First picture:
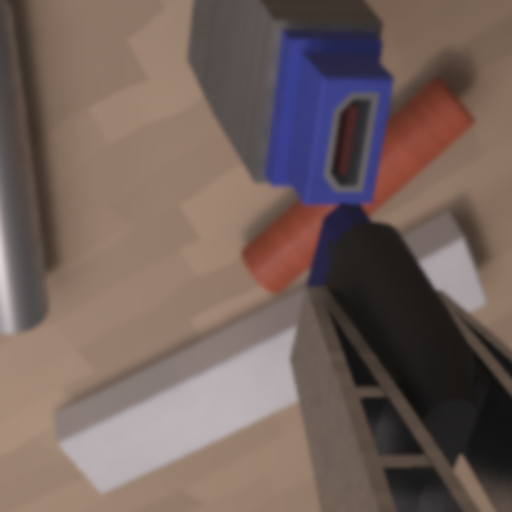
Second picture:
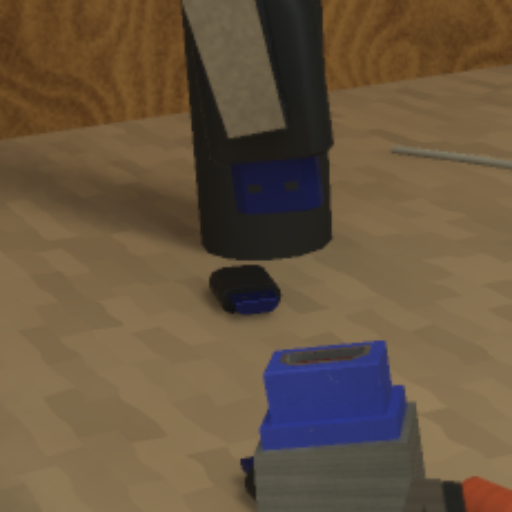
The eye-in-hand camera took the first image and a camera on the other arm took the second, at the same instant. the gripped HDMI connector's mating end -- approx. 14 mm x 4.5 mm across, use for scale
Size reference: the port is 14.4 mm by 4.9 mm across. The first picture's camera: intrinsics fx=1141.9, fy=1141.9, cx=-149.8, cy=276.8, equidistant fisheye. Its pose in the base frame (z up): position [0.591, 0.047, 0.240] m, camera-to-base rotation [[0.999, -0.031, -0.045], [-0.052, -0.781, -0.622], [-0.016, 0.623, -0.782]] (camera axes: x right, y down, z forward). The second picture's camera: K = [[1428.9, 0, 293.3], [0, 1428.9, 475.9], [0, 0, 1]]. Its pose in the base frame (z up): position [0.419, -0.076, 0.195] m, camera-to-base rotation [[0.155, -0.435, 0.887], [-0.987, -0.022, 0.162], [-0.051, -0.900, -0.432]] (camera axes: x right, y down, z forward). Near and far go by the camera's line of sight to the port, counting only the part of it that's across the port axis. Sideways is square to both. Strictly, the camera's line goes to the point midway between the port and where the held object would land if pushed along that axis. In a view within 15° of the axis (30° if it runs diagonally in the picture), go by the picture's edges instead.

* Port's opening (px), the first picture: (349, 143)
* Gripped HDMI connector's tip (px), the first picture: (330, 251)
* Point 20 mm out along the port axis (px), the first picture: (400, 208)
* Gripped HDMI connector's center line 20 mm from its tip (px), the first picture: (383, 350)
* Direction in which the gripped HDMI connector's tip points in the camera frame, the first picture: [0.04, -0.56, 0.83]
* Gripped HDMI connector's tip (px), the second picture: (279, 209)
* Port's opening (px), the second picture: (324, 356)
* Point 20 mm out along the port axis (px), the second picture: (307, 249)
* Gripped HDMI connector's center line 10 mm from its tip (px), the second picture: (271, 148)
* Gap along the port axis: 31.4 mm
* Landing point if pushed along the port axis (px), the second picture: (309, 387)
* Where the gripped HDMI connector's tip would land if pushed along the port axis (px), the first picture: (259, 139)
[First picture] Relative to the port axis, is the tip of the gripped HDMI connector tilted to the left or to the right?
Right
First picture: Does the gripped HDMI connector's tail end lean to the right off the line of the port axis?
No
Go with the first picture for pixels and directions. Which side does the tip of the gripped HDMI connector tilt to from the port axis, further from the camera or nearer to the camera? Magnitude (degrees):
1 degree nearer
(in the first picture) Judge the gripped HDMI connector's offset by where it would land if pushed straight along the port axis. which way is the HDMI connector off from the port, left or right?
left
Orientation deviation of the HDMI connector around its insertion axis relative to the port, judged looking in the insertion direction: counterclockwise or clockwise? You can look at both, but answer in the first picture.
clockwise
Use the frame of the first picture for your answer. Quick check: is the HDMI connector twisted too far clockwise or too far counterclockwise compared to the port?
clockwise
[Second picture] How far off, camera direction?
14.2 mm too close to the camera.
